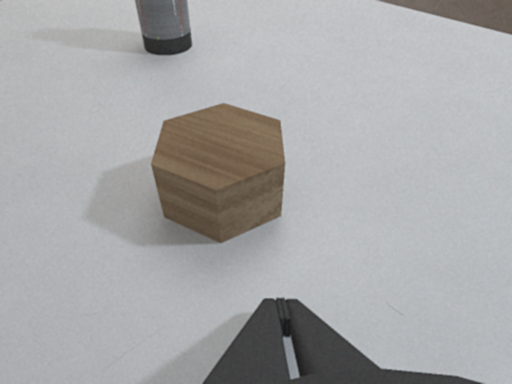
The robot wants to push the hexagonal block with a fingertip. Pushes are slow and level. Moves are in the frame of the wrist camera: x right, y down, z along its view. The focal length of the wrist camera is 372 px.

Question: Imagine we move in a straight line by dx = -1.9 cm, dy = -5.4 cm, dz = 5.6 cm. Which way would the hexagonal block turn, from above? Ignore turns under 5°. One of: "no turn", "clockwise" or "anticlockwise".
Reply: anticlockwise

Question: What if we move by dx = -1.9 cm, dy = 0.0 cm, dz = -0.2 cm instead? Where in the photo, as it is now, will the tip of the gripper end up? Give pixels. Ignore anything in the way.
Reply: [233, 306]

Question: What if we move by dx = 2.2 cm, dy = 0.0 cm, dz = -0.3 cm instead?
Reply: [334, 306]
